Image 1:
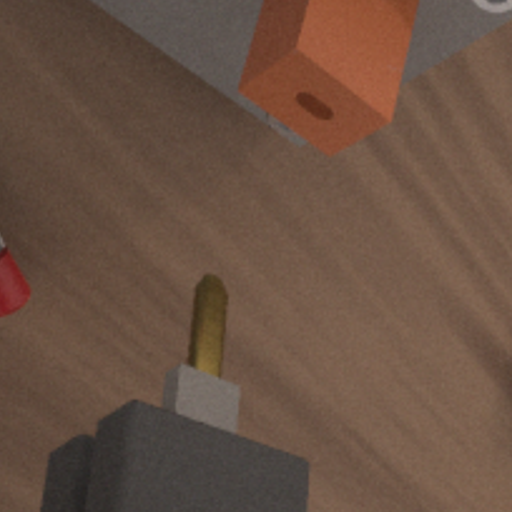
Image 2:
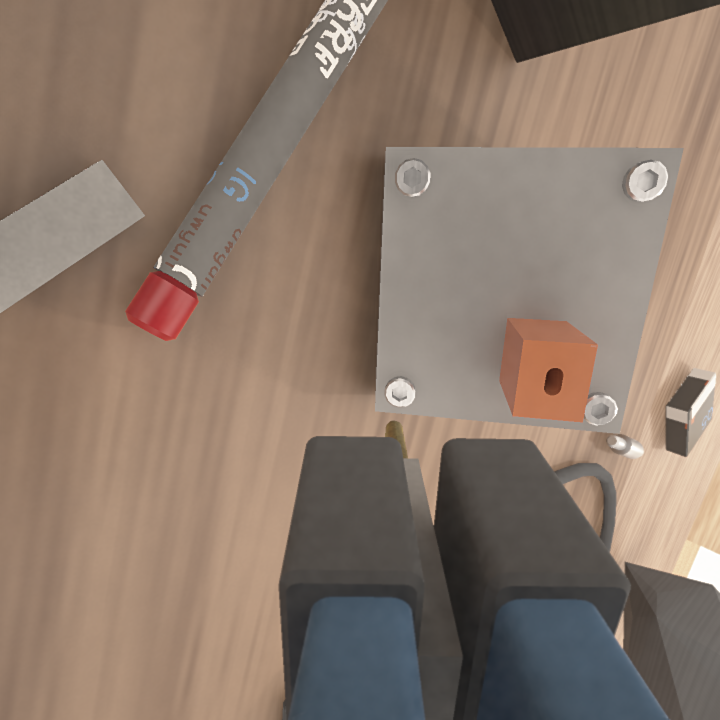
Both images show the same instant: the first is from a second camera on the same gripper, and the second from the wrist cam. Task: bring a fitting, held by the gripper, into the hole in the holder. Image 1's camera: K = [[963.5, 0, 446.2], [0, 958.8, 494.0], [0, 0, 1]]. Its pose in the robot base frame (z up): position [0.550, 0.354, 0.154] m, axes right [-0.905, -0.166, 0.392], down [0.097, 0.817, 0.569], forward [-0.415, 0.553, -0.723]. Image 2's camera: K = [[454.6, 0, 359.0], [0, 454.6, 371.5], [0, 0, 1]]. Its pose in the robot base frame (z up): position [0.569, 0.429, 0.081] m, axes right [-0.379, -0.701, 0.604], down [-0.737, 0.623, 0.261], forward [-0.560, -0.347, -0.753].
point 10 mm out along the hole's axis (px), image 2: (569, 403)
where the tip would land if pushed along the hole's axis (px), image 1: (234, 202)
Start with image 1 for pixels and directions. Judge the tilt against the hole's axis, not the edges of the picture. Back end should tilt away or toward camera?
away
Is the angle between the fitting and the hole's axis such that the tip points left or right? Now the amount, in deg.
left, 8°
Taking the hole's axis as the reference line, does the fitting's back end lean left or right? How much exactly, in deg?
right, 8°
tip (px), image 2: (392, 427)
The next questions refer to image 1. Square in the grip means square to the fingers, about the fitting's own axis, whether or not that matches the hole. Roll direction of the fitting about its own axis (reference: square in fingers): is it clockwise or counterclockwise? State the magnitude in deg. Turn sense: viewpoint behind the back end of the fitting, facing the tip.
0°
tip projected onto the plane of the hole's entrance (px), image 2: (399, 399)
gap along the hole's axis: 11.8 mm
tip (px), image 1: (213, 278)
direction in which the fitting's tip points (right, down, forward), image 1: [-0.01, -0.93, 0.37]
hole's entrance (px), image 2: (553, 381)
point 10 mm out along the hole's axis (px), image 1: (295, 180)
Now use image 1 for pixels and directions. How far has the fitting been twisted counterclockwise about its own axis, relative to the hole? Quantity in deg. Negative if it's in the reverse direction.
0
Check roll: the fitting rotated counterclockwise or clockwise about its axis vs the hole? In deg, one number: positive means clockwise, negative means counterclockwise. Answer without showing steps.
0
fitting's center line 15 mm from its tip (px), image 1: (203, 377)
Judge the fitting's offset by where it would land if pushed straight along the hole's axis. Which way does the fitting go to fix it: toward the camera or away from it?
Toward the camera, 25.2 mm.
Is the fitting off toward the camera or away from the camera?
away from the camera
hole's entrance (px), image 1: (314, 106)
